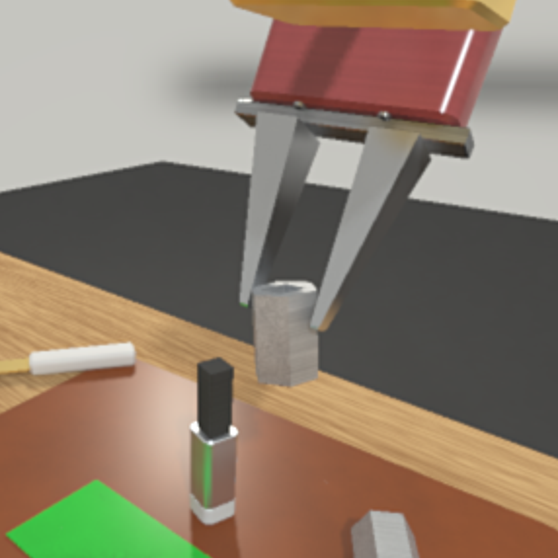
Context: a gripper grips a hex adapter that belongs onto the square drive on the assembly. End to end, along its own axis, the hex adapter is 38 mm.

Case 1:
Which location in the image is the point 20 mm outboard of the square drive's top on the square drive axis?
(216, 325)

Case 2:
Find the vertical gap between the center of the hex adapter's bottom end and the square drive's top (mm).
3.4

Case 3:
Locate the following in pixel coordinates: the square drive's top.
(215, 365)

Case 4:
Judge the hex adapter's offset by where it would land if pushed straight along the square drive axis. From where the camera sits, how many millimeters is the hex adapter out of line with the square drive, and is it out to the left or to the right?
31.1 mm, to the right

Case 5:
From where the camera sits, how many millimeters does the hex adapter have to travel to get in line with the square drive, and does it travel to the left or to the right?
31.1 mm, to the left

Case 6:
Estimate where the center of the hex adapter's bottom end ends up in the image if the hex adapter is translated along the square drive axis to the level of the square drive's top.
(285, 382)

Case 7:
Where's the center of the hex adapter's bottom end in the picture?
(285, 375)

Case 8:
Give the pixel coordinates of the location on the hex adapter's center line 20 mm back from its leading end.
(284, 330)

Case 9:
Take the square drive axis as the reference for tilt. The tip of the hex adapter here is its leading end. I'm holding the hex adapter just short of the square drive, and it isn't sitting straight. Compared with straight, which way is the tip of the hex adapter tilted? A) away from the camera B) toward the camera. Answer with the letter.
B

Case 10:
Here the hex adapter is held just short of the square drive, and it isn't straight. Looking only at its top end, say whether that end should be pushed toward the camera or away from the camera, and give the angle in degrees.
Toward the camera, 8°

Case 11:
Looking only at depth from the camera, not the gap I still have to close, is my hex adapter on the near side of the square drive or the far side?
It's on the near side.

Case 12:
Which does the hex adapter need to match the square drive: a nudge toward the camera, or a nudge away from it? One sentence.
It needs a nudge away from the camera.

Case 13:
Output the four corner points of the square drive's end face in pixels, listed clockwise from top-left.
(196, 362), (219, 356), (234, 367), (211, 374)

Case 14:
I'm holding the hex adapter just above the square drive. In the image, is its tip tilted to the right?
Yes

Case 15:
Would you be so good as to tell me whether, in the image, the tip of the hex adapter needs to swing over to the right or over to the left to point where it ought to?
It needs to swing 6° over to the left.

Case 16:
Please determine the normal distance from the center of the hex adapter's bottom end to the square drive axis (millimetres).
33.2
